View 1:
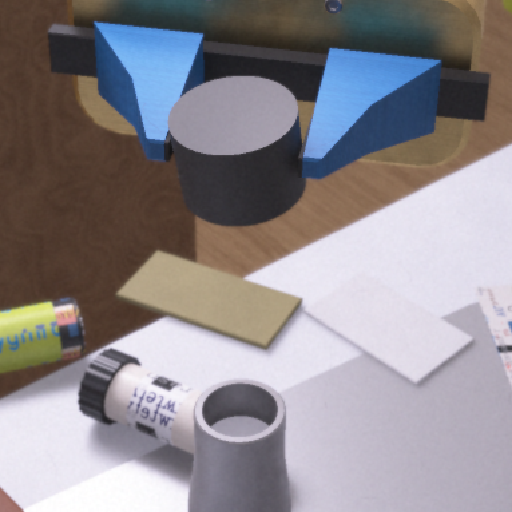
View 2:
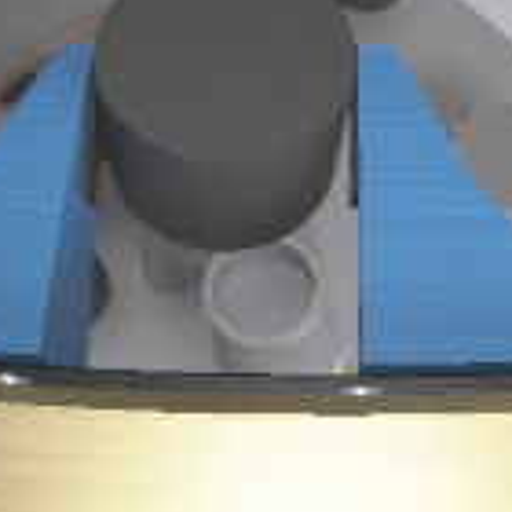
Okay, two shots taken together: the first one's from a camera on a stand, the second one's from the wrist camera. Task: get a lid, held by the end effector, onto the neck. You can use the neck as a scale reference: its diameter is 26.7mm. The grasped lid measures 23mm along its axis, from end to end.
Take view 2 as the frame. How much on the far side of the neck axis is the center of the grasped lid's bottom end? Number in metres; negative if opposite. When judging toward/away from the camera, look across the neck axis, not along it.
-0.0042

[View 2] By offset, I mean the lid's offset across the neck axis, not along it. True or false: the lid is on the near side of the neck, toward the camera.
True

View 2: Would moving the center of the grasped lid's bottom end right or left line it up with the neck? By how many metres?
right, 0.0013 m

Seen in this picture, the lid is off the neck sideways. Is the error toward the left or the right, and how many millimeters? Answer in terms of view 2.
Toward the left, 1.3 mm

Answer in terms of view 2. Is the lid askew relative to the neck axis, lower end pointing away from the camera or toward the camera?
toward

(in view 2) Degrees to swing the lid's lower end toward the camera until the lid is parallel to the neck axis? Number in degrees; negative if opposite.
-5

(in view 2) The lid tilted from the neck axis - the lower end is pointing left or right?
left

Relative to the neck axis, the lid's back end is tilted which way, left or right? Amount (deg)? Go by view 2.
right, 8 degrees
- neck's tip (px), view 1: [239, 409]
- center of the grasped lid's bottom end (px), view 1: [244, 185]
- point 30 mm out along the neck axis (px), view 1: [240, 331]
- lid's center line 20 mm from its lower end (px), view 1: [234, 124]
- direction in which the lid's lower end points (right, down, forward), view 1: [0.06, 0.75, 0.66]
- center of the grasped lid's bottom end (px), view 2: [223, 149]
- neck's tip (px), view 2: [263, 287]
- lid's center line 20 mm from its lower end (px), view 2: [224, 64]
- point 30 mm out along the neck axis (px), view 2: [252, 237]
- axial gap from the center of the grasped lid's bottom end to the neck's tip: 0.0758 m
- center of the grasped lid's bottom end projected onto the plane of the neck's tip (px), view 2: [262, 307]
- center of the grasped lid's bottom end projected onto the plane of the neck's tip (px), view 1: [243, 399]
